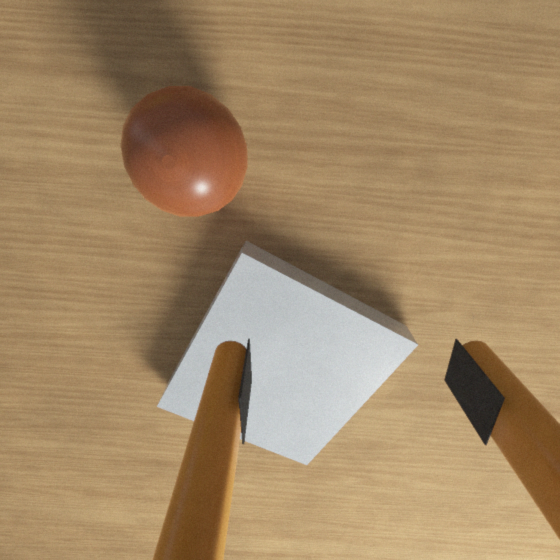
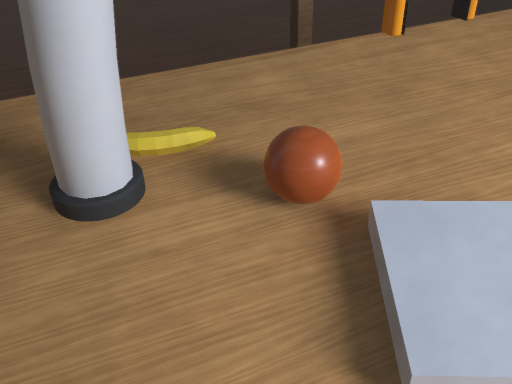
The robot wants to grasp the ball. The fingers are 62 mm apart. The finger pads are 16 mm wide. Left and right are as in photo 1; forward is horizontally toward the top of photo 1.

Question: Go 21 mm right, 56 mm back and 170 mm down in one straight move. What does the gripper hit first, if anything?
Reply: The box
